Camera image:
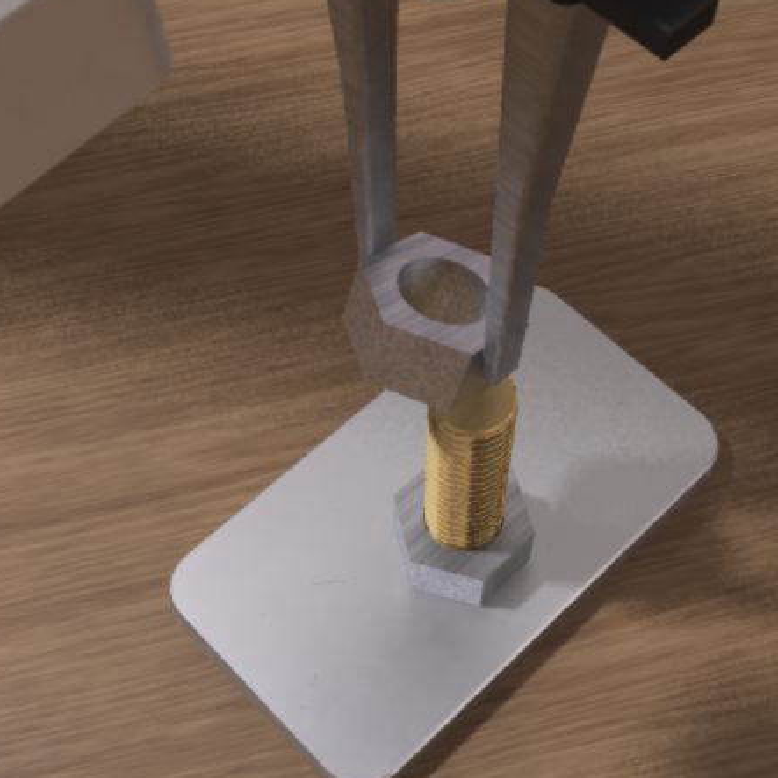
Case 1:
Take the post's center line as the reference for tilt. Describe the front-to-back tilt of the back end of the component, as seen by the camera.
Leaning away from the camera

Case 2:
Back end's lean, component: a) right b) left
a

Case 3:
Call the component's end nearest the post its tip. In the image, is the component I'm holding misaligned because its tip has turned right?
No

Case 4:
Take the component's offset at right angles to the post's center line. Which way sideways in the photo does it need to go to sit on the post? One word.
right

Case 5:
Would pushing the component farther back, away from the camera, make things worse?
Yes

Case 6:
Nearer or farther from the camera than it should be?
farther

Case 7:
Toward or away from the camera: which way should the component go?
Toward the camera
